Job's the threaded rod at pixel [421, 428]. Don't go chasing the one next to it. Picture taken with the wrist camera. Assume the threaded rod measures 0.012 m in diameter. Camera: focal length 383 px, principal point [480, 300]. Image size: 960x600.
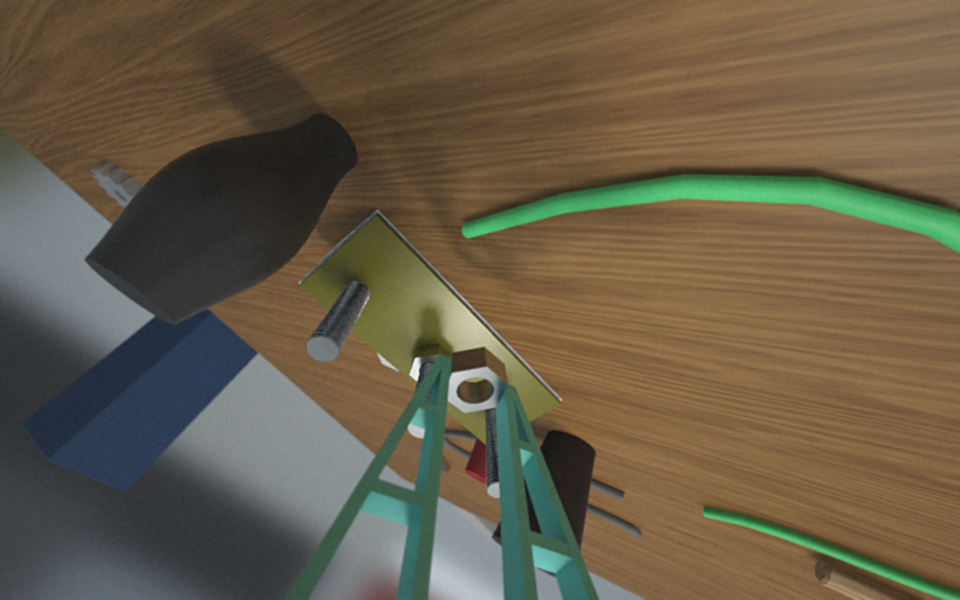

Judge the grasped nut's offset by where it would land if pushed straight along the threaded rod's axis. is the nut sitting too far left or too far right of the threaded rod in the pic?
too far right

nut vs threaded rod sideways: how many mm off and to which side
17.2 mm, right

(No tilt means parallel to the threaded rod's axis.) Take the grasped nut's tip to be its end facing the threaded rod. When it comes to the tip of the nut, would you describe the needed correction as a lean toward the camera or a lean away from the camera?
Away

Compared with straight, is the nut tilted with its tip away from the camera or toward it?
It's tilted with its tip toward the camera.

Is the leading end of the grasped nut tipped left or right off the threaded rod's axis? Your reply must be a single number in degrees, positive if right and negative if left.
-5

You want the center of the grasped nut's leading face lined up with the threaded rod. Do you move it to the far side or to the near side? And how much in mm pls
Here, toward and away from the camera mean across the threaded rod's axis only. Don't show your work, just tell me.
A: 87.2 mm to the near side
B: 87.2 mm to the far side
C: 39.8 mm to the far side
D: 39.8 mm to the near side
C
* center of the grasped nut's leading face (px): [473, 369]
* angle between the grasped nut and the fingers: 7 degrees
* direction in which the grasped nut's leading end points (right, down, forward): [-0.07, -0.55, 0.83]
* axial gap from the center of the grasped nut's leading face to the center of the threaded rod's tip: 8.0 mm
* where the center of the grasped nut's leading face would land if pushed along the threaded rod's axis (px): [473, 355]
